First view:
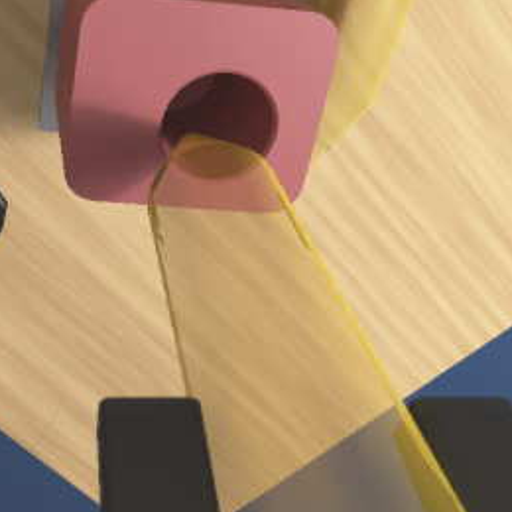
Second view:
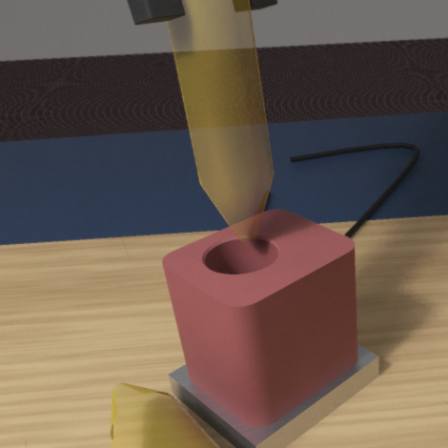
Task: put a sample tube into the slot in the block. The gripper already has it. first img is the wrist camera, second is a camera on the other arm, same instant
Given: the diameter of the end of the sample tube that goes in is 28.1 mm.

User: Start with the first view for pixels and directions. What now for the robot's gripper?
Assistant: Tilt the sample tube's back end 3 degrees to the right and 6 degrees toward the top of the picture, pivoting on its leading end. Move the sample tube 0.007 m to the right and 0.003 m toward the top of the picture. Then slide it straight in.
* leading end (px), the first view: (191, 145)
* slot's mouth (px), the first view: (218, 128)
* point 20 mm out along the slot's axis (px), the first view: (241, 160)
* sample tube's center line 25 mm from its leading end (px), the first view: (212, 200)
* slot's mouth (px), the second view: (241, 253)
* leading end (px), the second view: (247, 238)
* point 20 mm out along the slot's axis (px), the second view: (234, 208)
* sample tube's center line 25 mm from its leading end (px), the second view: (237, 178)
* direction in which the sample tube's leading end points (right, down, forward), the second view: [0.07, 0.89, 0.46]
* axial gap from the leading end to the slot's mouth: 0.003 m
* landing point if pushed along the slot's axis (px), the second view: (248, 244)
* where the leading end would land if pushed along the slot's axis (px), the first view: (189, 141)
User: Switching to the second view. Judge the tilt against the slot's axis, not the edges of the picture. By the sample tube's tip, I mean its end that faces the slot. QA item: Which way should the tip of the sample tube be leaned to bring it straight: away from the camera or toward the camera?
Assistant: The tip should be leaned 6° away from the camera.
